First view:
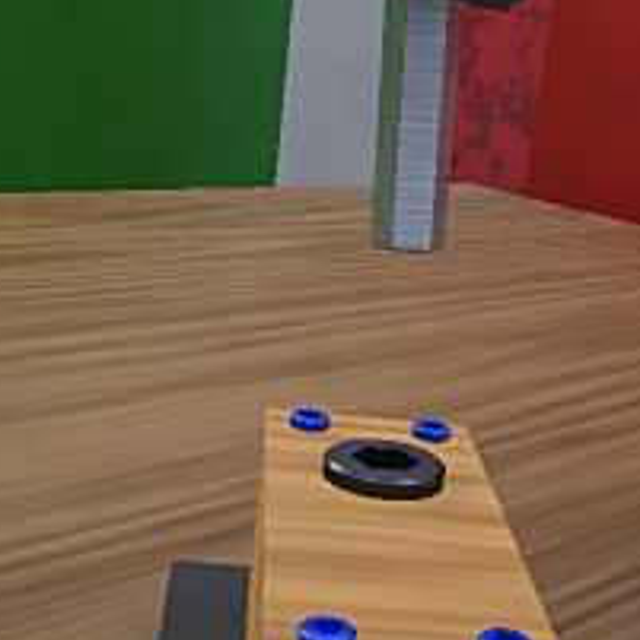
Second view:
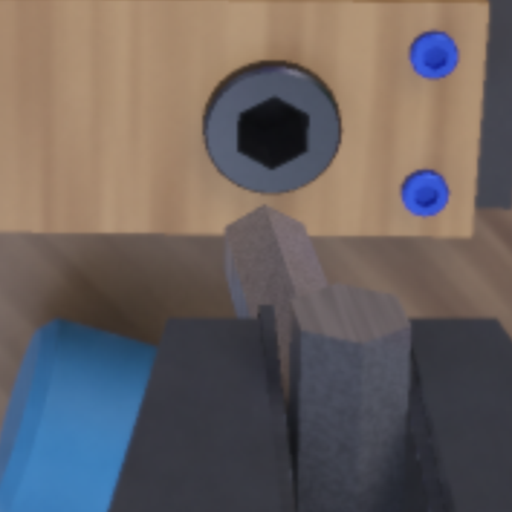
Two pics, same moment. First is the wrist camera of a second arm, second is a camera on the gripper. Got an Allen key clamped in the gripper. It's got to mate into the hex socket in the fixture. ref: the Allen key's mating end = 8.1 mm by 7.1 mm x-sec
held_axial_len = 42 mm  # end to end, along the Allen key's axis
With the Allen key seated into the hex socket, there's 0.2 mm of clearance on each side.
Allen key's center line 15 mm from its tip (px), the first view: (416, 108)

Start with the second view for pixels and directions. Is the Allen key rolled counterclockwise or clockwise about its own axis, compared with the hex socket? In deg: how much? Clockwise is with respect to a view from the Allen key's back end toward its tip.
1 degree counterclockwise
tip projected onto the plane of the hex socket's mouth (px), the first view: (379, 466)
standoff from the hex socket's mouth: 25.5 mm
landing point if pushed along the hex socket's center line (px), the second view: (246, 124)

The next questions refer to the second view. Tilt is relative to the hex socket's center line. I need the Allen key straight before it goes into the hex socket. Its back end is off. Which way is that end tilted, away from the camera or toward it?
Toward the camera.
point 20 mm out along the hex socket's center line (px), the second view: (288, 224)

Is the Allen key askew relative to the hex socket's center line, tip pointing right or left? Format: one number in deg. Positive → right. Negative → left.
-5

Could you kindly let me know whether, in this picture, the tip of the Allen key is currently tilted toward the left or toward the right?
The tip is tilted toward the left.
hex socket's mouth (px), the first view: (385, 458)

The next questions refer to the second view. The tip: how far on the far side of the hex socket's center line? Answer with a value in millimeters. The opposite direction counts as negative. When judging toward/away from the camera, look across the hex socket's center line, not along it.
-1.4

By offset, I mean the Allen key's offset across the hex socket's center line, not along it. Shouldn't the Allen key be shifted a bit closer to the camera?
No
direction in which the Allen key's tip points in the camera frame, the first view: [-0.07, 0.97, 0.25]
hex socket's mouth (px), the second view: (273, 133)
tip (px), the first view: (407, 249)
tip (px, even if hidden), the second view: (263, 244)
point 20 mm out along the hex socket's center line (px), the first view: (407, 293)
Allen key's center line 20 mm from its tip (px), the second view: (300, 358)
